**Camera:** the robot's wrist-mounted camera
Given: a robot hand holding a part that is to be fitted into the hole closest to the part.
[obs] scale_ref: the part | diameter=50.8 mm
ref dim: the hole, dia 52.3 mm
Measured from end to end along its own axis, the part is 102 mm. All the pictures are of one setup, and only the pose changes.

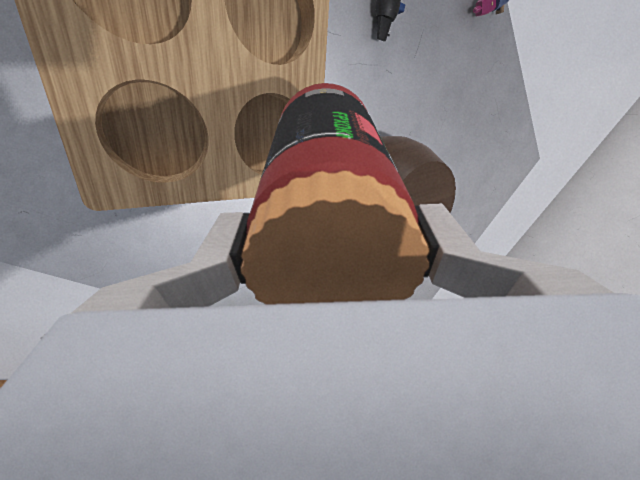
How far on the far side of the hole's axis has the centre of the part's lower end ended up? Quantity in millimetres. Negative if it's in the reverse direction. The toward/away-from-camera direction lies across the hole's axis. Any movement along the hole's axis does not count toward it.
13.1
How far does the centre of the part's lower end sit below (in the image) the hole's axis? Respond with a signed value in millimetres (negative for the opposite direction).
-8.1
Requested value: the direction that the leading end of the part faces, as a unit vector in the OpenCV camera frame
[-0.01, -0.66, 0.75]

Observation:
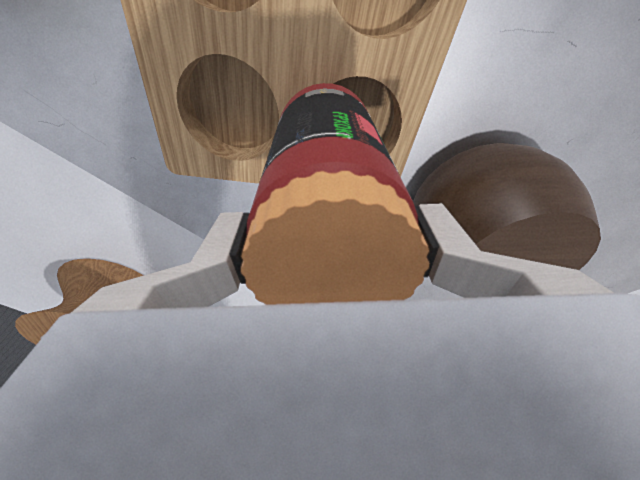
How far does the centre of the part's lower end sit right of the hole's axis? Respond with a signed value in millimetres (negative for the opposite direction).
-16.1
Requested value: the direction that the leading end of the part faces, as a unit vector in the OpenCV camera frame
[-0.01, -0.66, 0.75]

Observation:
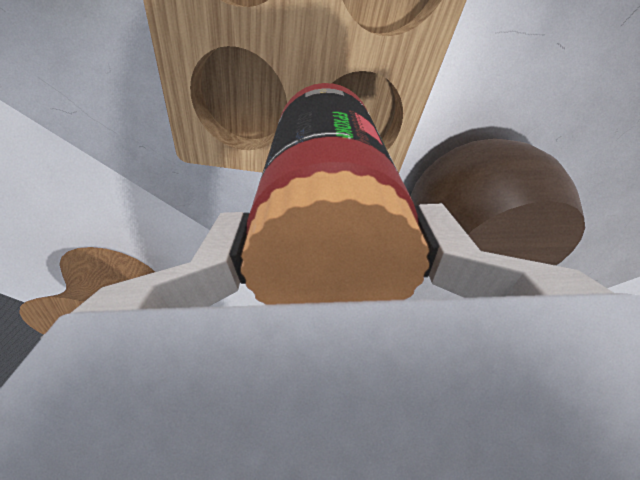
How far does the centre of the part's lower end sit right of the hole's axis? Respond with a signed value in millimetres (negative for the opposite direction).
-19.6
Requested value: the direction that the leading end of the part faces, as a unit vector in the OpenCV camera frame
[-0.01, -0.66, 0.75]

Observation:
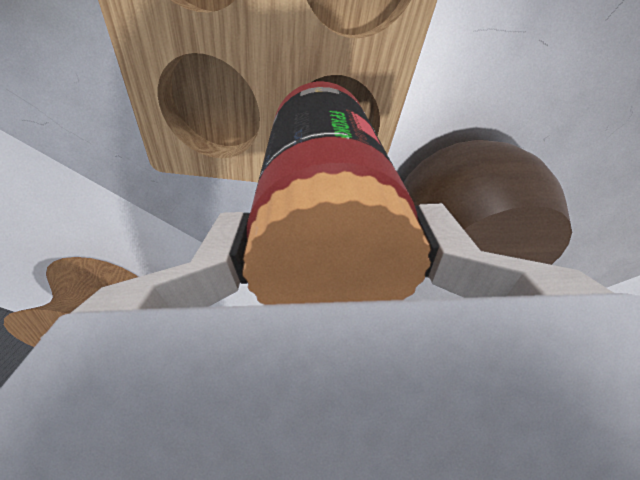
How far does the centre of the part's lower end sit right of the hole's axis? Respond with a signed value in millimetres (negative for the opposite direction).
-8.0
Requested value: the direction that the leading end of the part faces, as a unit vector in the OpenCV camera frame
[-0.04, -0.67, 0.74]

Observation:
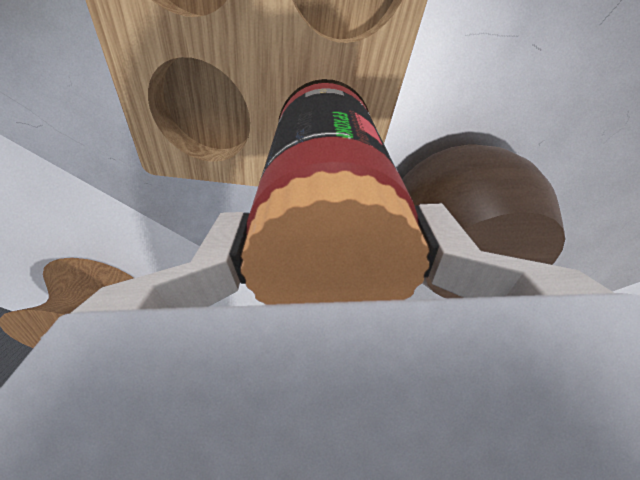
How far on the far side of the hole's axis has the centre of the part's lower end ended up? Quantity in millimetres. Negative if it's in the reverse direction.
0.0
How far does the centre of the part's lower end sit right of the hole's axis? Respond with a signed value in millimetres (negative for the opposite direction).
0.0
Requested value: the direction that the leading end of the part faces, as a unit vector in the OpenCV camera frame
[-0.01, -0.66, 0.75]
